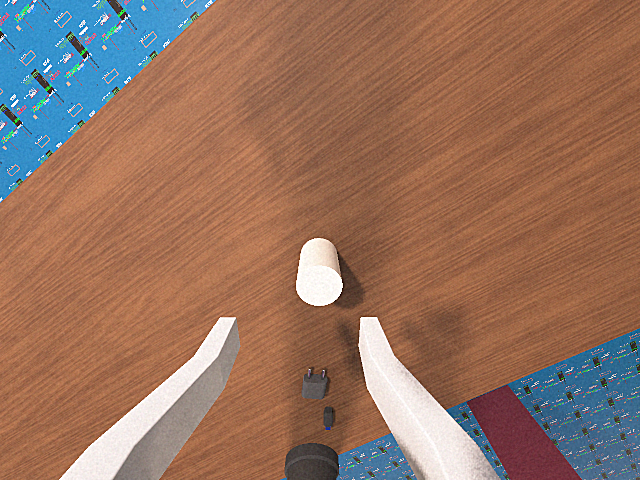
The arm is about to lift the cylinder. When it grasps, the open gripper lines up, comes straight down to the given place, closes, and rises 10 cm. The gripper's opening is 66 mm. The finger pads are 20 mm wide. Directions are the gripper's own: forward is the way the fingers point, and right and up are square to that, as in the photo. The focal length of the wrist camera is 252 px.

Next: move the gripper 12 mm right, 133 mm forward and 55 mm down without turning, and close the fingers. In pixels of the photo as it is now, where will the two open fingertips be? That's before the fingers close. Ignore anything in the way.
[290, 288] and [349, 288]

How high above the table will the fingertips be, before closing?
22 mm

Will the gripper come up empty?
Yes
